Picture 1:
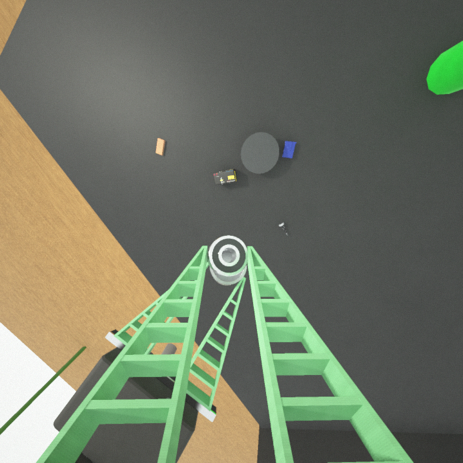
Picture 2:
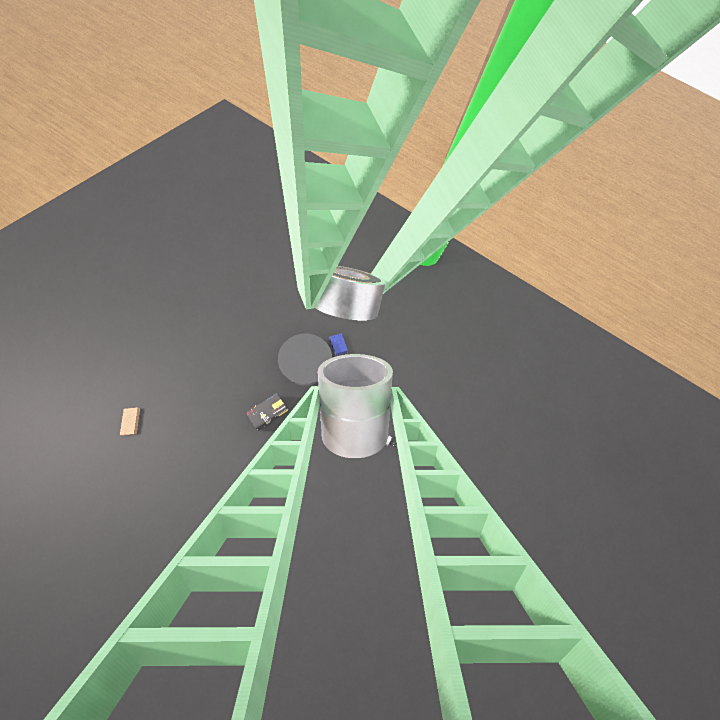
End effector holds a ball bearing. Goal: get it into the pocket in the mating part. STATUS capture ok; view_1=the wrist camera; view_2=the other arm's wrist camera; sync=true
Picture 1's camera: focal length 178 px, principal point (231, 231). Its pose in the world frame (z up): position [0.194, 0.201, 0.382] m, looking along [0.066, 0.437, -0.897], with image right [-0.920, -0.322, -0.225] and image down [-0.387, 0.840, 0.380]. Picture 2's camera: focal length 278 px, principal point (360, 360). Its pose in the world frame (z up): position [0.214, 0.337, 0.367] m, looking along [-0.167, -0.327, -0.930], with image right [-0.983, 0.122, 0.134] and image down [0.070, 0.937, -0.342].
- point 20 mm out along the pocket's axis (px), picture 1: (229, 262)
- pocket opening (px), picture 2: (355, 369)
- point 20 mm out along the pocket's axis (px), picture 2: (355, 328)
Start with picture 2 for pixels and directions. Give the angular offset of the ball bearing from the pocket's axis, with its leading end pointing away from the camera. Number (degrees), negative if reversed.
1
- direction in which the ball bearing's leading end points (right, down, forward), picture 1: [-0.23, 0.19, 0.96]
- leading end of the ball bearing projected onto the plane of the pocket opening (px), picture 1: (224, 261)
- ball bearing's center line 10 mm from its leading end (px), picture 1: (228, 255)
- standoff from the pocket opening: 28.9 mm
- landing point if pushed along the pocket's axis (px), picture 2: (345, 369)
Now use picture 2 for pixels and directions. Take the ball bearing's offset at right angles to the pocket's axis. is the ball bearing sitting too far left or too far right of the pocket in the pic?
too far left
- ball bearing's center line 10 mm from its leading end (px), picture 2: (349, 283)
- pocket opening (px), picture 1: (228, 265)
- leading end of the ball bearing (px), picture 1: (225, 256)
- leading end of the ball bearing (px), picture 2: (344, 307)
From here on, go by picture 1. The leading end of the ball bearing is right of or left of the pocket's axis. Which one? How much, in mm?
left, 3.6 mm
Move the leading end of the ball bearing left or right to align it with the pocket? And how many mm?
right, 3.6 mm
